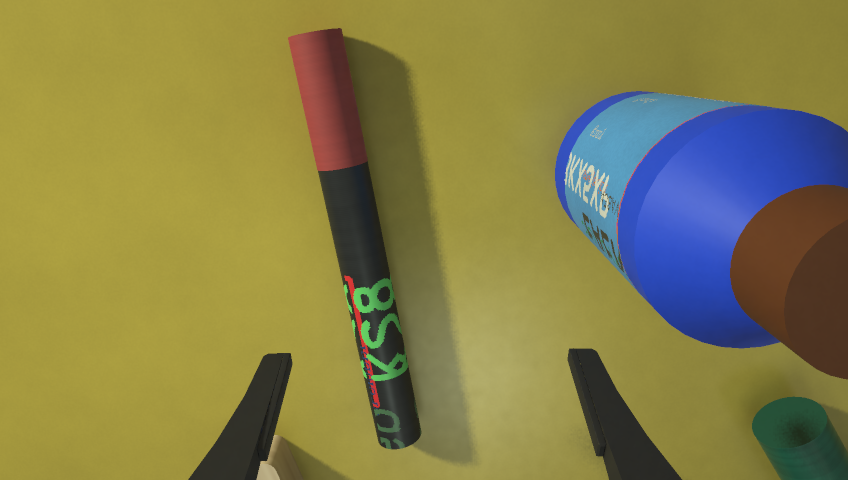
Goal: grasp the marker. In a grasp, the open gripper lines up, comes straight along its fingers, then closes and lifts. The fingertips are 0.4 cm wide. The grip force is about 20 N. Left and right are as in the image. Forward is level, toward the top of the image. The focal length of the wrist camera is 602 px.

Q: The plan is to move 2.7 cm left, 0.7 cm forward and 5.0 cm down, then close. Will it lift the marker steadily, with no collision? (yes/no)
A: yes
